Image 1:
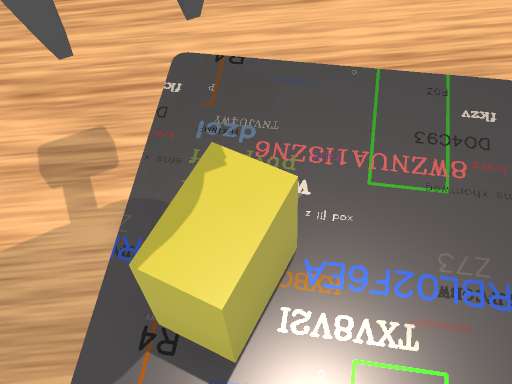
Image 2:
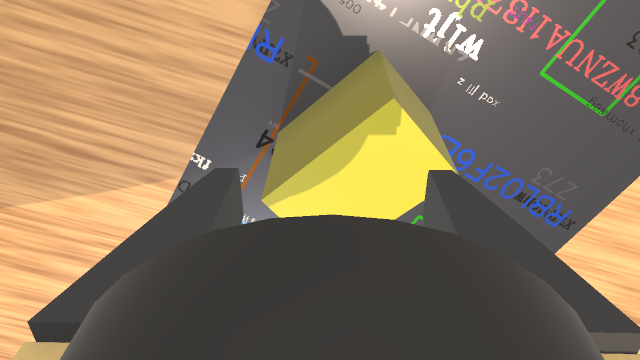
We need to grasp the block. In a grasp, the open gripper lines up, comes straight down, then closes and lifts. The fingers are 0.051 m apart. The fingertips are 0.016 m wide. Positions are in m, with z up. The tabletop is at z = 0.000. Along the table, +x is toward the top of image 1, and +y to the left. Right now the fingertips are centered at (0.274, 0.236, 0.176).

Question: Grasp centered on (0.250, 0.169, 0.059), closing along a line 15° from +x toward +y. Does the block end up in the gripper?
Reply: No
